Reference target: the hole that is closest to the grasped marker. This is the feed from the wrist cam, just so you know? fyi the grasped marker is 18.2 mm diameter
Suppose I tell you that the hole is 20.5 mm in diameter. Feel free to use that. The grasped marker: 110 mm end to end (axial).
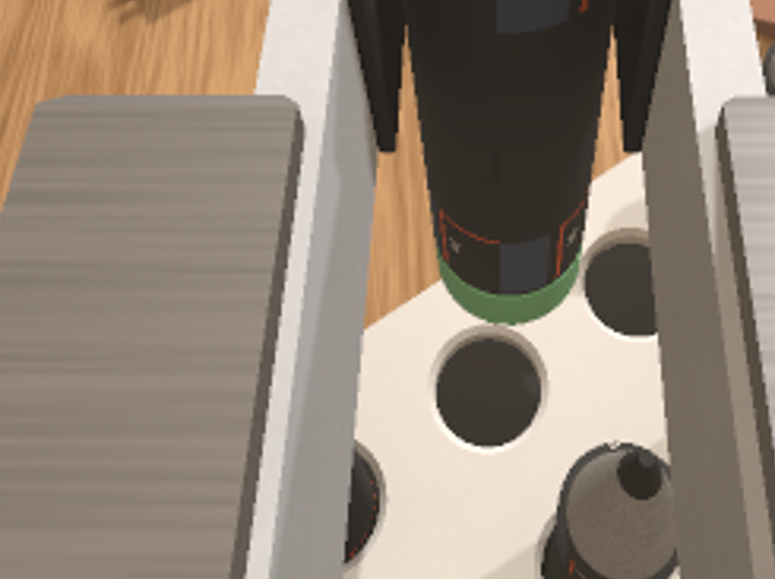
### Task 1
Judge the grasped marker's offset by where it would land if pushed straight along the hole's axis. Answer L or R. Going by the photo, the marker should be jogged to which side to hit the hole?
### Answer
L

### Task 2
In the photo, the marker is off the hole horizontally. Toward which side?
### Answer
The right side

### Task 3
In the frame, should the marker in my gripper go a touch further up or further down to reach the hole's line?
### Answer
up

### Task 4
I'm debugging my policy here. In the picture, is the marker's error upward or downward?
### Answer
Downward
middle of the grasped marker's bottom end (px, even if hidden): [508, 254]
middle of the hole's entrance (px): [488, 386]
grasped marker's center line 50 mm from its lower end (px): [509, 45]
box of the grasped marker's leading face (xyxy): [445, 194, 572, 319]
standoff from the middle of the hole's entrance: 8.26 cm
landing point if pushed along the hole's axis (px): [509, 424]
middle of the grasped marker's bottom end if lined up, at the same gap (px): [477, 205]
